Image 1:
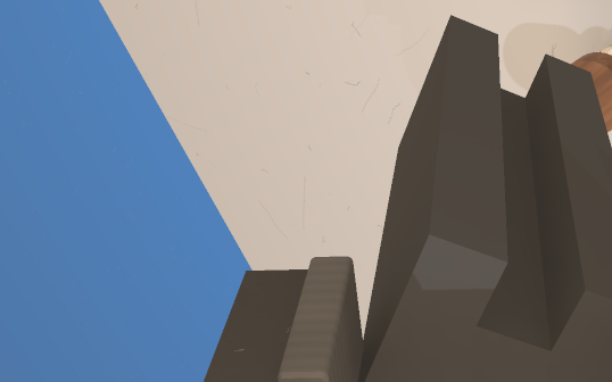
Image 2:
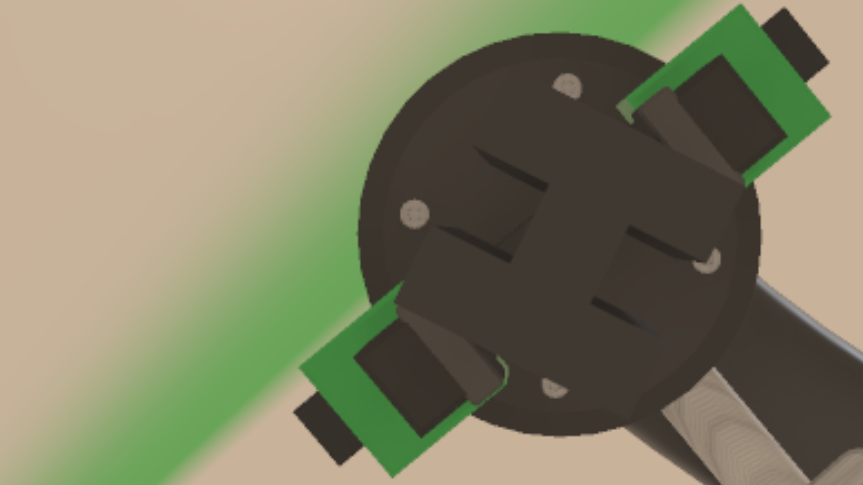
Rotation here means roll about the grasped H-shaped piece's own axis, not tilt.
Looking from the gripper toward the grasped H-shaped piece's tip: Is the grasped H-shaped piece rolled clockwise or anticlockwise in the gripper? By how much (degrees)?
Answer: clockwise, 24 degrees

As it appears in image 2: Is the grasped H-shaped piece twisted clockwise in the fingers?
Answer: no

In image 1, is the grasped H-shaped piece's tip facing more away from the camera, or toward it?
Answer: away

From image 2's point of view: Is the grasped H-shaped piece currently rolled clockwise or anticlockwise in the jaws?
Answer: anticlockwise

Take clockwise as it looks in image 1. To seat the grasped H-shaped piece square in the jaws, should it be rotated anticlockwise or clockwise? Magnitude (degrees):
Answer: anticlockwise, 24 degrees
